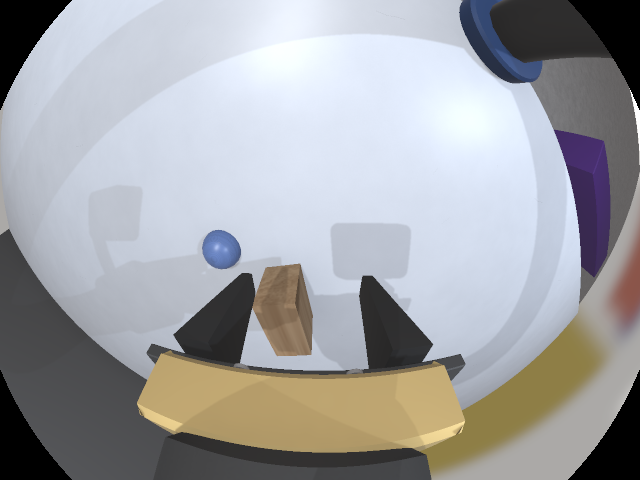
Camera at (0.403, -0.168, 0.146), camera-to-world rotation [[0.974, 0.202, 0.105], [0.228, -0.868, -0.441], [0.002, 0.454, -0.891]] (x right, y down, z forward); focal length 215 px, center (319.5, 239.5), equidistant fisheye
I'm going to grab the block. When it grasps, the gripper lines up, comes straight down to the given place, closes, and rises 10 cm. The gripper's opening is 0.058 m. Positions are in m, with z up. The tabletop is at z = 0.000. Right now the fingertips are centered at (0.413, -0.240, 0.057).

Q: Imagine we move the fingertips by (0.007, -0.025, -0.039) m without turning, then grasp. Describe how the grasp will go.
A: A finger hits the block on the way in.

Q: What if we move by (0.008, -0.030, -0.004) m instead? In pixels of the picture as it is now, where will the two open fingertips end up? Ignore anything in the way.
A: (264, 316) and (355, 318)

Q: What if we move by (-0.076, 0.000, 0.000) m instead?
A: (145, 253) and (220, 257)

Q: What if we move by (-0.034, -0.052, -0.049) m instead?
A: (228, 285) and (292, 288)

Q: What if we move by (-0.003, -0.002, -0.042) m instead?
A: (264, 247) and (345, 249)
